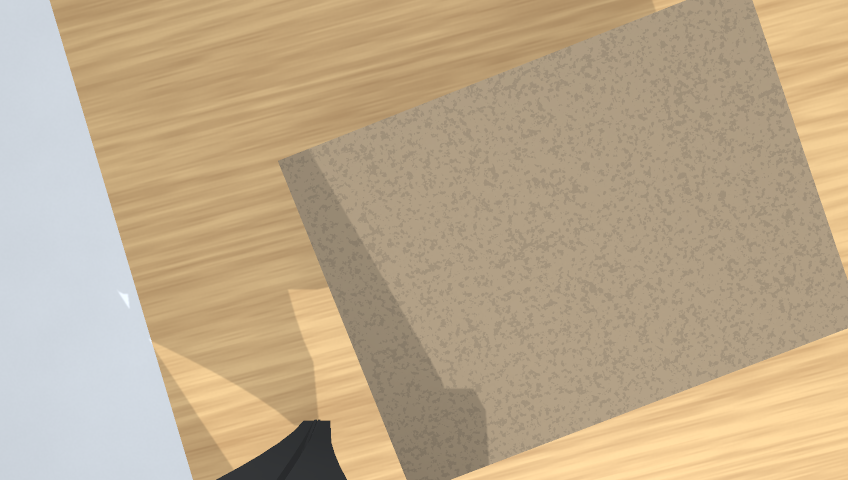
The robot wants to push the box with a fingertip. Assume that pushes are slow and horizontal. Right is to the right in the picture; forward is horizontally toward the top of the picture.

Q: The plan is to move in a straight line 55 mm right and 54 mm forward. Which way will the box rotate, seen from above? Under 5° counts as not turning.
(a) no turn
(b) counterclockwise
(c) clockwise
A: a
